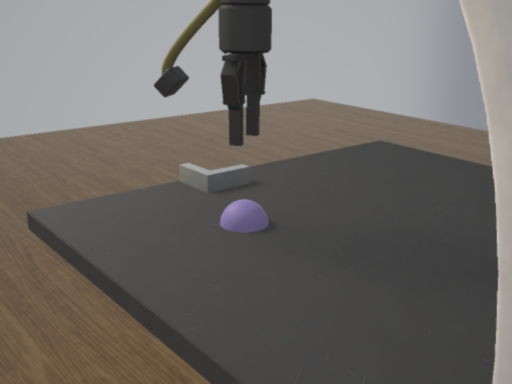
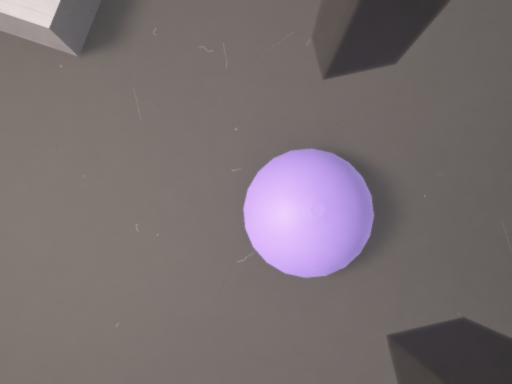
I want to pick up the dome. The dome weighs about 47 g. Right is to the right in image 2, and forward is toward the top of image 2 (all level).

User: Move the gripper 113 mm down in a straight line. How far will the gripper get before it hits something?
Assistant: About 100 mm
